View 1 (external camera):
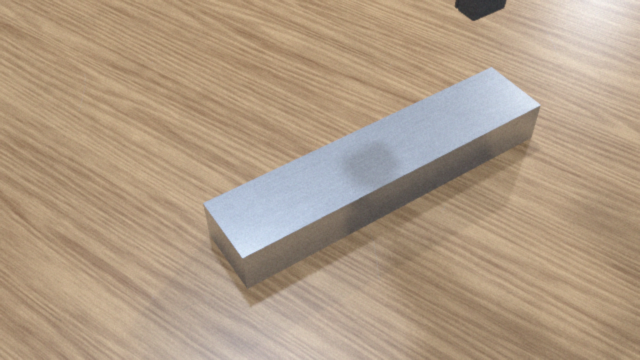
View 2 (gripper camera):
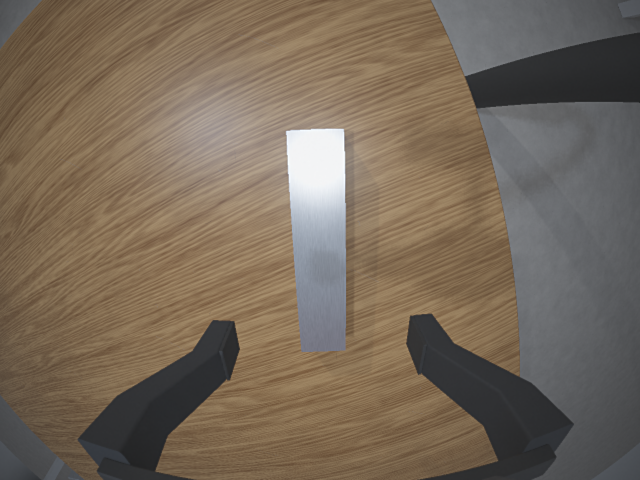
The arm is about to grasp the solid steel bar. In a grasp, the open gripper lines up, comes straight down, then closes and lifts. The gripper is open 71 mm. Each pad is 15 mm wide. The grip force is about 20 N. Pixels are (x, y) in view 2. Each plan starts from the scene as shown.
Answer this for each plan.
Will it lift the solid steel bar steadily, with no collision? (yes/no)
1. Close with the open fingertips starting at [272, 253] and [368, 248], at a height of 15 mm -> yes
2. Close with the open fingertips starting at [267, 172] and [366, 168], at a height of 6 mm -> no
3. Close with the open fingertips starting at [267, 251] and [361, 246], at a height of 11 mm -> yes
